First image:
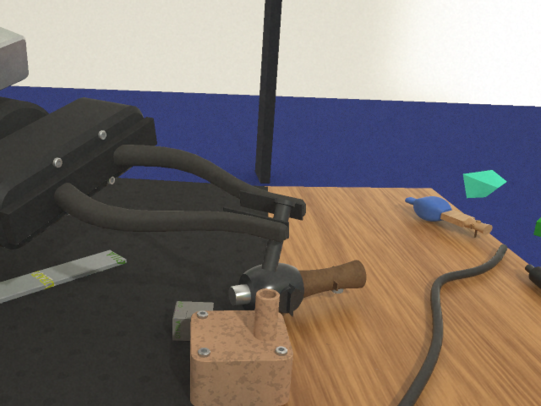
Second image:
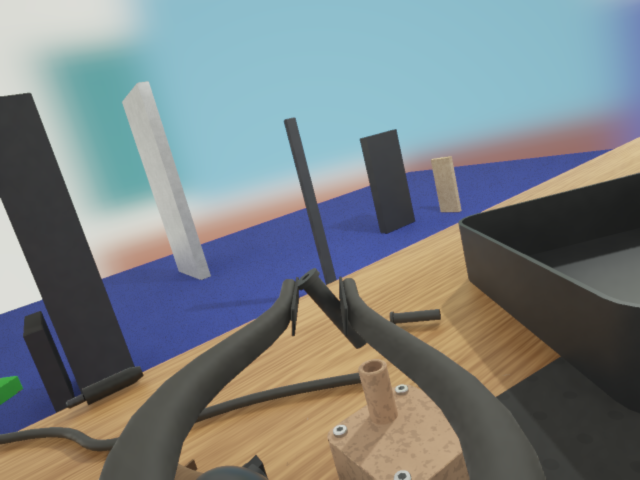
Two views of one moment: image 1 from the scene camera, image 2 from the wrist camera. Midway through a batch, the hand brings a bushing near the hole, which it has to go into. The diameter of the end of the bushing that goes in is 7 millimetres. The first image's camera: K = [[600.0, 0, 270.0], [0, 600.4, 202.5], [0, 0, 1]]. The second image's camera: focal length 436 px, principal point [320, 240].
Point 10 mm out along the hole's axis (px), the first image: [269, 273]
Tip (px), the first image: [268, 270]
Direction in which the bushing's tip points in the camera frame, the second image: [0.64, 0.75, 0.19]

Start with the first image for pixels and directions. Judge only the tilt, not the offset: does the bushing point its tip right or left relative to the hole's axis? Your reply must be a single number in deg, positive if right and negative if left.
-9.2
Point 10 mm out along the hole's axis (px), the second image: [366, 342]
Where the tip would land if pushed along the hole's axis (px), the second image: [369, 368]
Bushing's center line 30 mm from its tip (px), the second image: [309, 281]
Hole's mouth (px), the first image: [267, 293]
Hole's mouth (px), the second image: [372, 366]
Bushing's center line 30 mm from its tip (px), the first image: [284, 205]
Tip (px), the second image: [362, 341]

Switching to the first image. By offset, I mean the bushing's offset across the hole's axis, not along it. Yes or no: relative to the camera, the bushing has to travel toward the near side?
Yes

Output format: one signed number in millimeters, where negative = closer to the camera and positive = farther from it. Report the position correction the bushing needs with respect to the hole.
-1.5
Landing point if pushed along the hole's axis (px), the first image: [267, 292]

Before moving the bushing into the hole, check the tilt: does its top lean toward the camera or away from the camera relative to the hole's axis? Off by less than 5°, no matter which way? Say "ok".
Away

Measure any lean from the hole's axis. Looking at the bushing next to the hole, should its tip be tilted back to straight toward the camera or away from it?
Its tip should be tilted back away from the camera.
